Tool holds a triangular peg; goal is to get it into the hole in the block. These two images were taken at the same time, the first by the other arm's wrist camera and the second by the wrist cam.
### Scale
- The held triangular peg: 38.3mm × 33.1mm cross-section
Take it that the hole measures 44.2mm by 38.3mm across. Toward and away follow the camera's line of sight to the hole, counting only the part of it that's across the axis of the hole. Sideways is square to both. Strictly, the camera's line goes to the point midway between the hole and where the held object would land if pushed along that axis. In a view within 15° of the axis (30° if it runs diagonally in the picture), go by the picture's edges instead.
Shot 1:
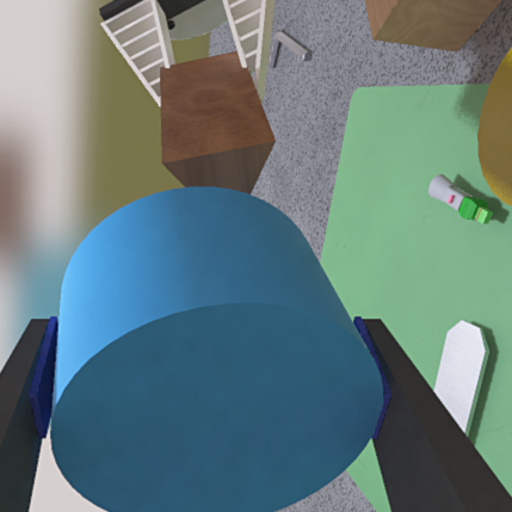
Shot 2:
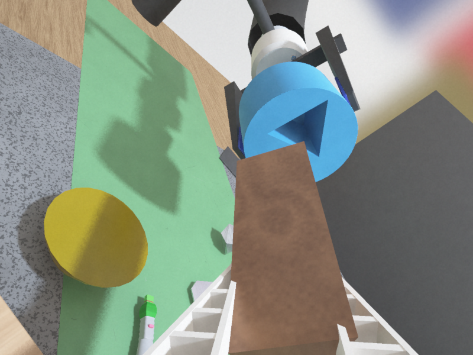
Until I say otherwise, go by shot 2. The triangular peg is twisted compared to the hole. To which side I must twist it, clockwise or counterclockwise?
Counterclockwise
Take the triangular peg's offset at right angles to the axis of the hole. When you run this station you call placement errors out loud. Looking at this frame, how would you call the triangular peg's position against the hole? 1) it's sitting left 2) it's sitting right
1
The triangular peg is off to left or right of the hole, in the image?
Left
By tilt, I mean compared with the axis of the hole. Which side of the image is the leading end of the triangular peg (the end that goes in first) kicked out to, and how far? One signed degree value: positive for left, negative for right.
-5°
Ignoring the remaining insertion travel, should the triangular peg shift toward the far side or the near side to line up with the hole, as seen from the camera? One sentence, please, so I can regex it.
It should shift toward the far side.
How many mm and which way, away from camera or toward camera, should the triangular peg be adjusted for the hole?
11 mm away from the camera.
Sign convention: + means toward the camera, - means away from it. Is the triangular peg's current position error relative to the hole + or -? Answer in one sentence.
The error is +.
